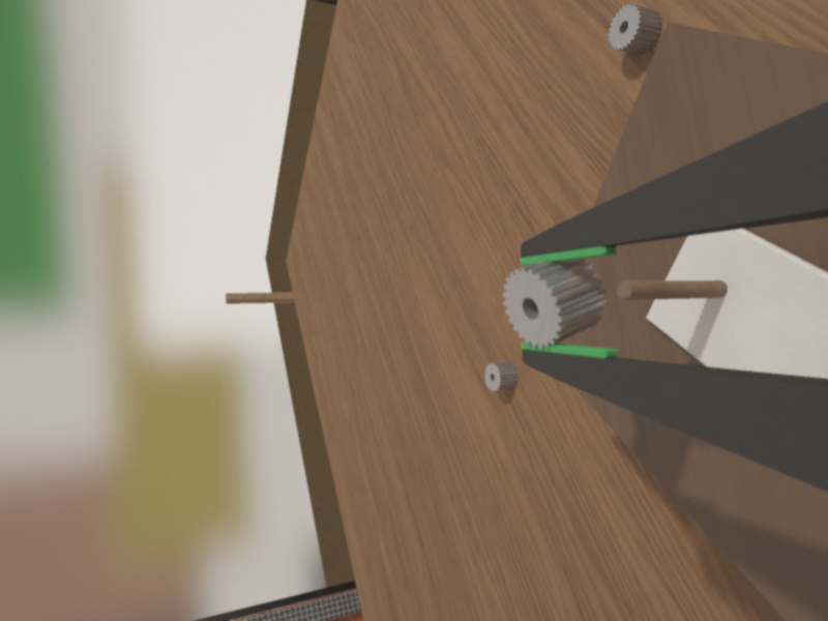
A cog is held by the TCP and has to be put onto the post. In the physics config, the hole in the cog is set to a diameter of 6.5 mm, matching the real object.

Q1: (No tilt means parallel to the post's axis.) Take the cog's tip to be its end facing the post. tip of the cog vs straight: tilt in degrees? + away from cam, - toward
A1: +3°
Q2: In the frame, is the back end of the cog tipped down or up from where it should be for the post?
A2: down
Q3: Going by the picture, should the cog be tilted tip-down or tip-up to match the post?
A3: tip-down
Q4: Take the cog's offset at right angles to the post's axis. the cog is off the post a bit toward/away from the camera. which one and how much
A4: away, 2.6 mm
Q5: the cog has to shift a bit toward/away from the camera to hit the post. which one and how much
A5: toward, 2.6 mm
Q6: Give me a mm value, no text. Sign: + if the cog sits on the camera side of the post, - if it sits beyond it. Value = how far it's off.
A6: -2.6
